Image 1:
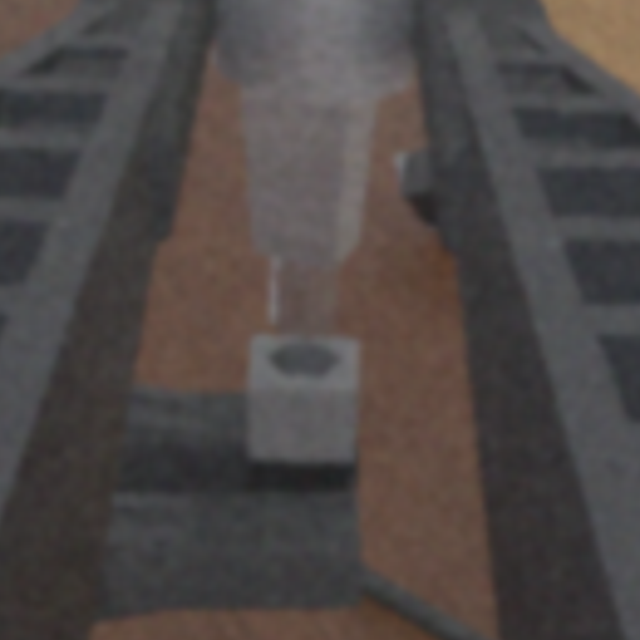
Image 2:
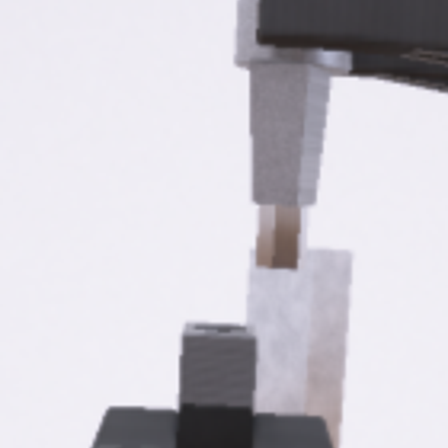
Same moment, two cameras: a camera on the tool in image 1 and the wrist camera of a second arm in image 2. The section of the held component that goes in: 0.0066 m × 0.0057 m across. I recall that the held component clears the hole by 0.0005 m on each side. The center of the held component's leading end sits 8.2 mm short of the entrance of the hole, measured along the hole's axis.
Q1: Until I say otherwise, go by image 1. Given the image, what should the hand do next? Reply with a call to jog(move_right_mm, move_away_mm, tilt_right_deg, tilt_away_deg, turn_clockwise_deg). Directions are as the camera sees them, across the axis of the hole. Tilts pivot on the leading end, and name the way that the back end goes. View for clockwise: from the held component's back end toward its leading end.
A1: jog(0.1, 7.3, 0, 0, -21)

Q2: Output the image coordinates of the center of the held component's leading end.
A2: (303, 323)

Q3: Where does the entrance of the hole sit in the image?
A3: (303, 358)

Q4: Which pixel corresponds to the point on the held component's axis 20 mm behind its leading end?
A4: (309, 127)

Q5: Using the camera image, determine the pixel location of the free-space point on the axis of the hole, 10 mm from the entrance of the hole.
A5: (306, 271)

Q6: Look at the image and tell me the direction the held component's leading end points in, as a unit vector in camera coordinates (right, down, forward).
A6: [-0.05, 0.95, 0.31]

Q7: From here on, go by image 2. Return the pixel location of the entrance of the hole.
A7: (220, 328)

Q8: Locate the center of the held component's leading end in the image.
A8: (280, 267)

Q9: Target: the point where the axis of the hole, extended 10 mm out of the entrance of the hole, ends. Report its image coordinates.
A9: (224, 250)

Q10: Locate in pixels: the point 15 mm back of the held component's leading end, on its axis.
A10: (287, 150)

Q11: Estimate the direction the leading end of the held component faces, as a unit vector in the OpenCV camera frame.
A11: [-0.06, 0.97, 0.22]

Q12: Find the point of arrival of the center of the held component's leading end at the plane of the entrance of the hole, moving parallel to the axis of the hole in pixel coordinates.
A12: (276, 331)

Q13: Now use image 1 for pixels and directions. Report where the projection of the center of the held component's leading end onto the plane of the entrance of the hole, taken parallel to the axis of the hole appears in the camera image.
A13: (301, 397)

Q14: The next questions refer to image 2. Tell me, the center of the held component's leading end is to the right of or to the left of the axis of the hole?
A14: right

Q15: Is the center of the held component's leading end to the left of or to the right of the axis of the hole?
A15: right
